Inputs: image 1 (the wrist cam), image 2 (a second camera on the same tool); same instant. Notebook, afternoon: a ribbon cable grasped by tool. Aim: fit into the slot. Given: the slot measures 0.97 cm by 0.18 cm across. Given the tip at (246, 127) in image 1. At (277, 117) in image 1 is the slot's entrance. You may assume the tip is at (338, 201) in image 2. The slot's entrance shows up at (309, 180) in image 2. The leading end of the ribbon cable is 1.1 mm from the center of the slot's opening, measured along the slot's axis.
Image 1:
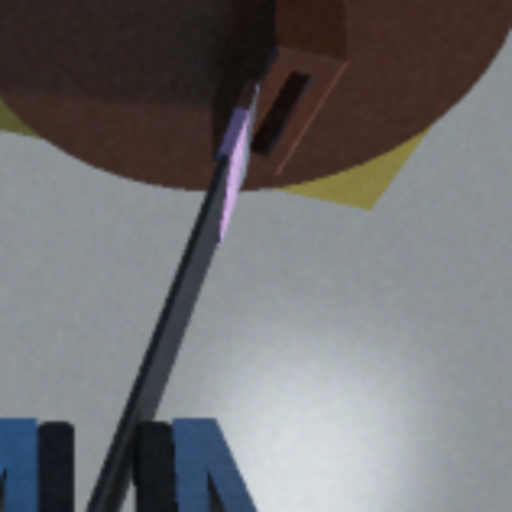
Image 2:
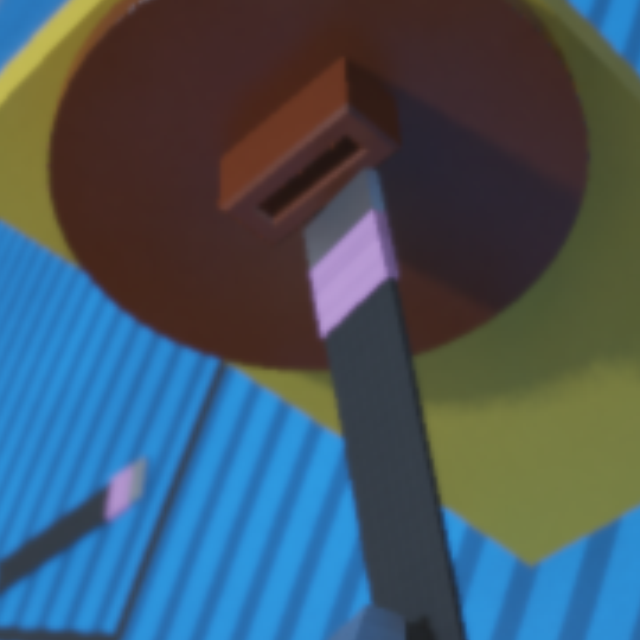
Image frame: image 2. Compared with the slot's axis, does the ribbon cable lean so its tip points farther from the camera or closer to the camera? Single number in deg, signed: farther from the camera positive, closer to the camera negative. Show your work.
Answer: Tip at (338, 201)
30 mm back along its center line: (405, 555)
If it were straight, that would be at (356, 489)
The difference has a component of 86.6 px farther from the camera
At about 9.52 px/mm, that's 86.6 / 9.52 = 9.1 mm
Its tail end leans asin(9.1 / 30) = 18° that way, so its tip points closer to the camera
So: -18

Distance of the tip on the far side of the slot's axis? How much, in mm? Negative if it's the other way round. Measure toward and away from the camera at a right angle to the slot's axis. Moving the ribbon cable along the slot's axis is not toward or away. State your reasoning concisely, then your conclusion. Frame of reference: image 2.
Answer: Image 2: tip at (338, 201), slot at (309, 180)
Image 1: tip at (246, 127), slot at (277, 117)
Let g be the gap along the axis, d the offset away from image 2's camera, and s the offset to the right in image 2
s ≈ 2.2 mm
In image 2 it looks 1.7 mm out along the axis: 0.59 g + 0.8 d - 0.01 s = 1.7
In image 1 it looks 0.6 mm out along the axis: 0.74 g - 0.62 d + 0.27 s = 0.6
Solving: g = 1.1 mm, d = 1.3 mm
So: 1.3

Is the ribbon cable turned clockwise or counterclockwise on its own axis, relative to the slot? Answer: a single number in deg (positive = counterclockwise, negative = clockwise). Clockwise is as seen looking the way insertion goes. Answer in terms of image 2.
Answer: 16

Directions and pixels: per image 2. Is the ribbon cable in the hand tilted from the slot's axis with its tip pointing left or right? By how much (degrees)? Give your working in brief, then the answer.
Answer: Tip at (338, 201)
30 mm back along its center line: (405, 555)
If it were straight, that would be at (356, 489)
The difference has a component of 49.5 px right
At about 15.12 px/mm, that's 49.5 / 15.12 = 3.3 mm
Its tail end leans asin(3.3 / 30) = 6° that way, so its tip points left
So: 6° left
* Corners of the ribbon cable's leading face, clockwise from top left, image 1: (246, 78), (260, 81), (245, 173), (233, 170)
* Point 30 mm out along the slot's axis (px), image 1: (288, 430)
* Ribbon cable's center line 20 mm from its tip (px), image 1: (187, 284)
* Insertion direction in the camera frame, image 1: [0.04, -0.90, 0.44]
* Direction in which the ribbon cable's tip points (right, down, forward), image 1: [0.30, -0.75, 0.59]
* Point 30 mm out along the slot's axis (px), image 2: (319, 464)
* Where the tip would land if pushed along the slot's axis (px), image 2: (338, 192)
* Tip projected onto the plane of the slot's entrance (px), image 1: (245, 117)
